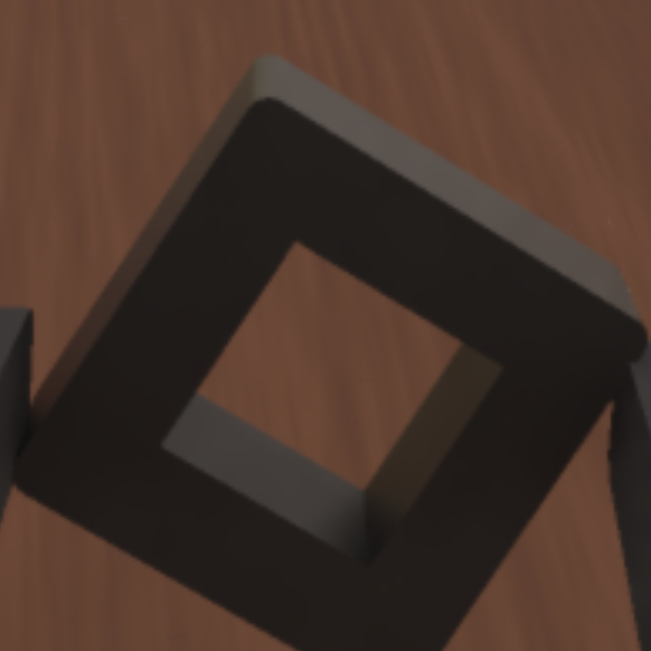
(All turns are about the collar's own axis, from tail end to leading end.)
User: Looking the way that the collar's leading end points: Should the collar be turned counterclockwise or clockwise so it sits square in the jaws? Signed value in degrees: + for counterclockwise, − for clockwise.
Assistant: +29.2
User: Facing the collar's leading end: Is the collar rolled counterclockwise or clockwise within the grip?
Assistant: Counterclockwise
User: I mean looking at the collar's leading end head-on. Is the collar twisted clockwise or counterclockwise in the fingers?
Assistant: Counterclockwise
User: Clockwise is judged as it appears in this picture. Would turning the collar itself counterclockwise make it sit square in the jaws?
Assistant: Yes
